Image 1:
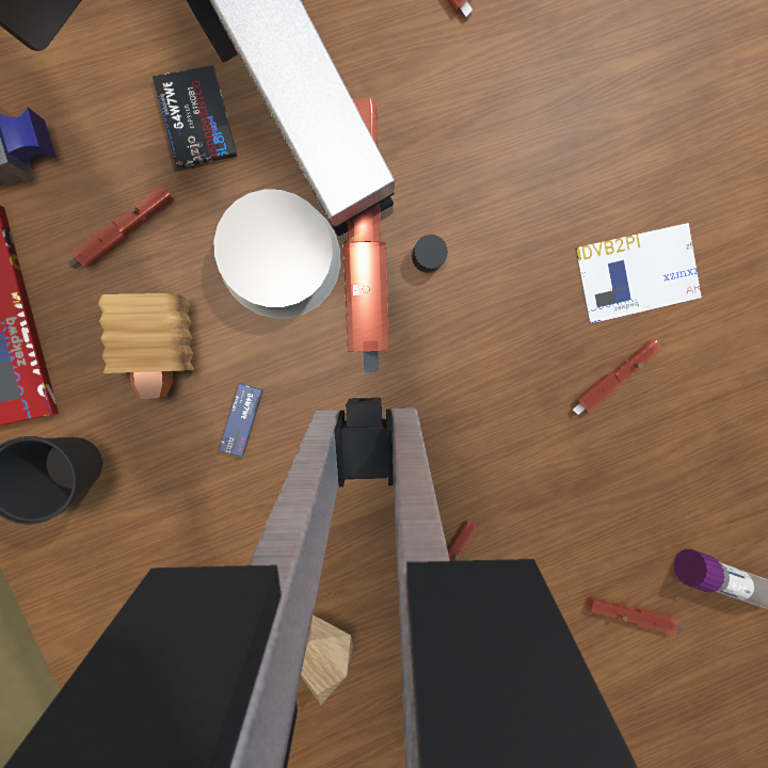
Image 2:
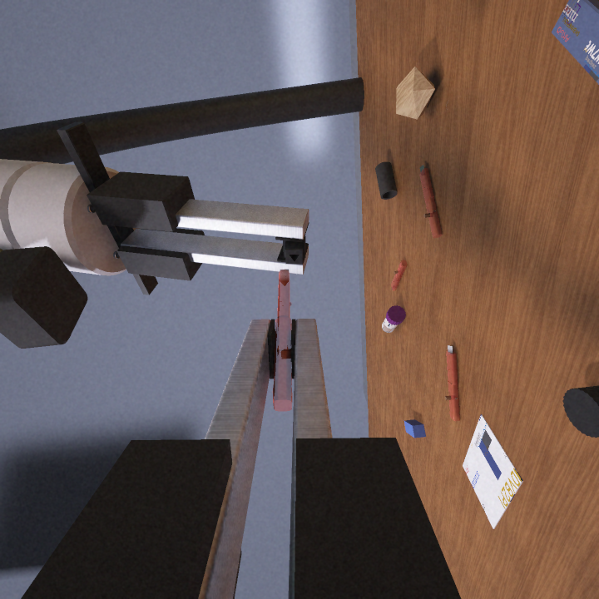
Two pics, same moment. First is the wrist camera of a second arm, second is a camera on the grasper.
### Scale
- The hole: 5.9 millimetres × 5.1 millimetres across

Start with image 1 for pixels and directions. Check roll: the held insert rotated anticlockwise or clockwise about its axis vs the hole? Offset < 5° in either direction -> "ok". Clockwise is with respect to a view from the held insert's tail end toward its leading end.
ok
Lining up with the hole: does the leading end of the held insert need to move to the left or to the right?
Left
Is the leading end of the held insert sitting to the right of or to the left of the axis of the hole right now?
Right
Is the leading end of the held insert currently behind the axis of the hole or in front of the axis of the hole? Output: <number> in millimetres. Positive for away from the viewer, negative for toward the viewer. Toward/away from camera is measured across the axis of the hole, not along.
-5.4
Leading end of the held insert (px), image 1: (369, 372)
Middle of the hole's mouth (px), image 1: (364, 400)
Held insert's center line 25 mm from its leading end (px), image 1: (366, 288)
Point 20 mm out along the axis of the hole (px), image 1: (361, 337)
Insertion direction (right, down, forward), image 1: [0.03, 0.99, 0.11]
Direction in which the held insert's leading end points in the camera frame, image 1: [0.03, 0.99, 0.09]
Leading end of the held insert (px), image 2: (284, 271)
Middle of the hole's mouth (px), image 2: (294, 257)
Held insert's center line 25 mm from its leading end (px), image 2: (284, 304)
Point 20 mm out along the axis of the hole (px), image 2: (294, 280)
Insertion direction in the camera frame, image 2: [0.00, -0.71, 0.71]
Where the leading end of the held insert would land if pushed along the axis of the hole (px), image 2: (285, 260)
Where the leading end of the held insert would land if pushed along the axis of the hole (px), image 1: (370, 402)
